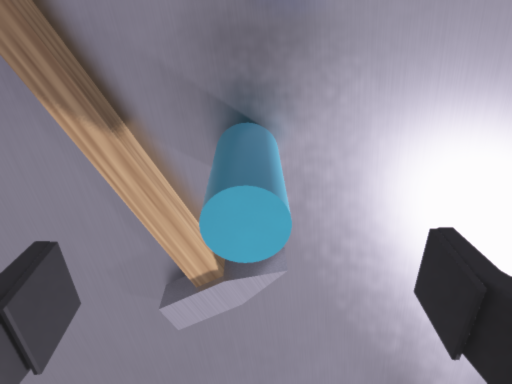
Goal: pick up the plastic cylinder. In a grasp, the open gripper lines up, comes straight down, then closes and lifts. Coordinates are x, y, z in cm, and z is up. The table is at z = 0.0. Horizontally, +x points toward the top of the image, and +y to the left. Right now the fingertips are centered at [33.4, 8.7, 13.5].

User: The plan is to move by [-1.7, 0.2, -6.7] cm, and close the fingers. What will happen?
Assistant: It's held firmly, and lifts cleanly.
